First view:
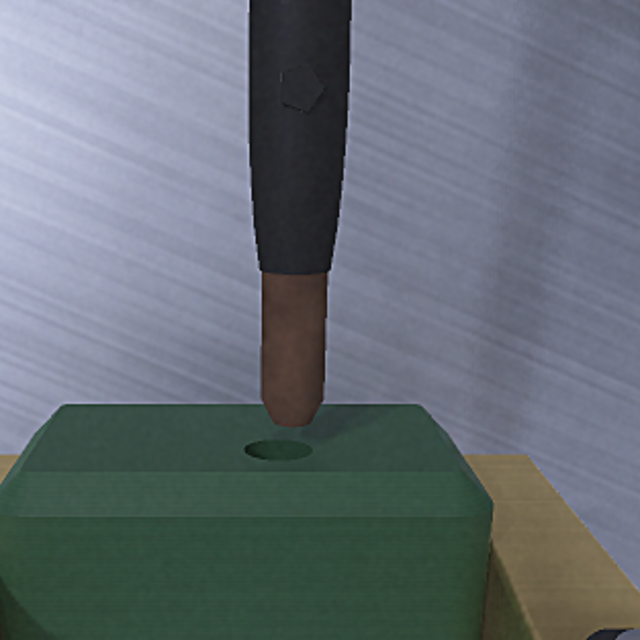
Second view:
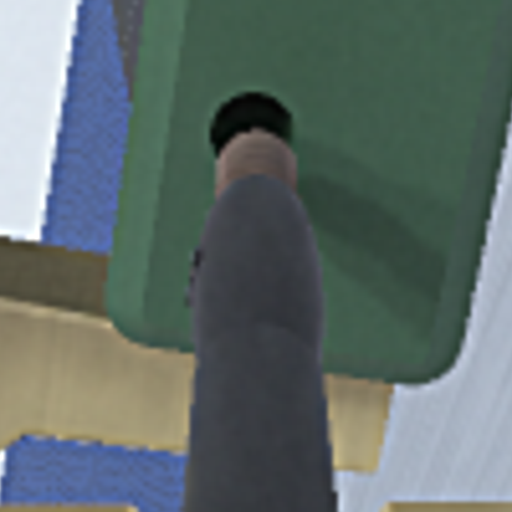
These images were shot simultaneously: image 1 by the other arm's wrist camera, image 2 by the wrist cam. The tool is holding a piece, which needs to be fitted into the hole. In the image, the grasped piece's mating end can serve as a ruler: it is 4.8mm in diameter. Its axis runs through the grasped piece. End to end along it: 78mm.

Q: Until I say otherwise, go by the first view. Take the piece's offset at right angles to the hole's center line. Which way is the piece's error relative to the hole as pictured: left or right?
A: Right
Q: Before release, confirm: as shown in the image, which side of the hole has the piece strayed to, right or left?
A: Right
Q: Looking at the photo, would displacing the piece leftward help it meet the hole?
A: Yes
